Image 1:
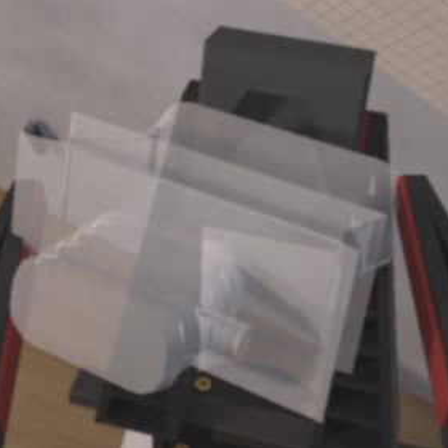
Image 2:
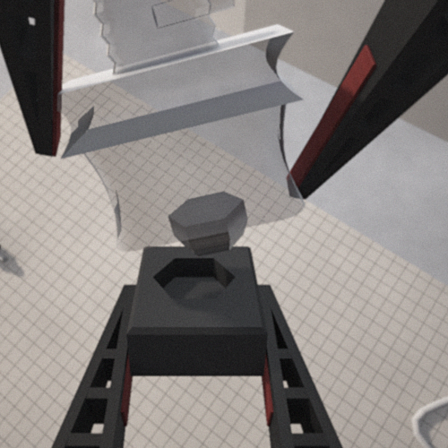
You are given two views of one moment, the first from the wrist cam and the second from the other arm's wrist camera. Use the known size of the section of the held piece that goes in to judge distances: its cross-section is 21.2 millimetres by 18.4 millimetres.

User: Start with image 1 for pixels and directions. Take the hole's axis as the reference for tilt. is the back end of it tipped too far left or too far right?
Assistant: left
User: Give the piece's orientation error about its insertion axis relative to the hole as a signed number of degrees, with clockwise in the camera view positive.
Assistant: 1.6°
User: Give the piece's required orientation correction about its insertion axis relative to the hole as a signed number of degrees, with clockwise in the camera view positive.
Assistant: -1.6°
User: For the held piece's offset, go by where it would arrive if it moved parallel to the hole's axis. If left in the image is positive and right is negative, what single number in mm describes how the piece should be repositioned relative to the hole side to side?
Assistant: +5.6 mm
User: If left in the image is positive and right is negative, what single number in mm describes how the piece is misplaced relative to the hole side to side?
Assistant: -5.6 mm
